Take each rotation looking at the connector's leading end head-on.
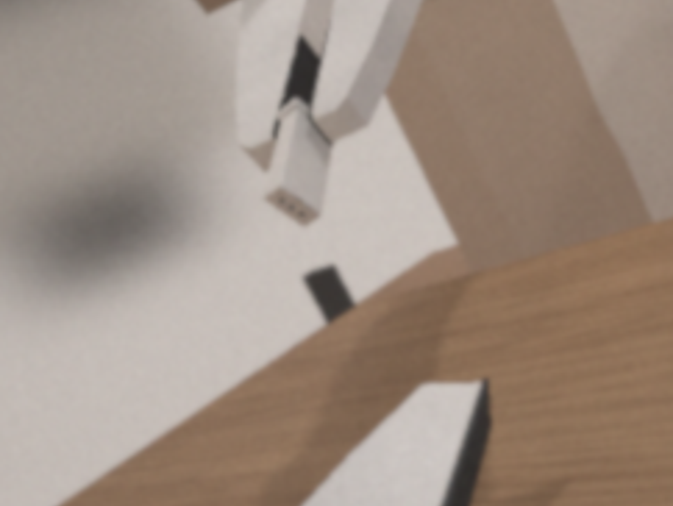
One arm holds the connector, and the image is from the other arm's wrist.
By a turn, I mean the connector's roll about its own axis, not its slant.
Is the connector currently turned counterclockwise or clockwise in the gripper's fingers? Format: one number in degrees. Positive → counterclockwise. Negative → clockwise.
+14

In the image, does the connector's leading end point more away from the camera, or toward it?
Toward
